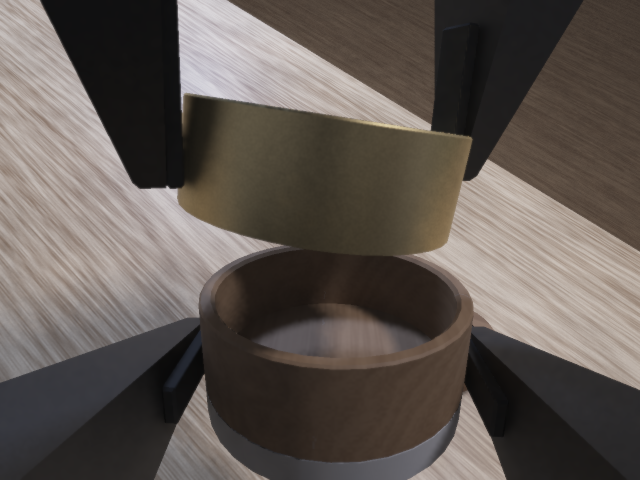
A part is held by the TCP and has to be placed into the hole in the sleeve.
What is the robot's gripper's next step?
Swing the part's back end 8.0° left and 2.9° toward the camera, pivoting on its leading end. Move the part 0.0039 m right and 0.0043 m away from the camera. Then push it straight in.
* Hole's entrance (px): [334, 285]
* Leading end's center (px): [315, 209]
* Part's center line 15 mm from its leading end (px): [328, 123]
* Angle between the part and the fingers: 5.6°
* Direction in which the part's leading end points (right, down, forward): [-0.15, 0.95, 0.27]
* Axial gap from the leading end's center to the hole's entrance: 0.0169 m
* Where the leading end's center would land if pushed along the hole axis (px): [314, 295]
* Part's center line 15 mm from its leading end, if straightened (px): [315, 122]
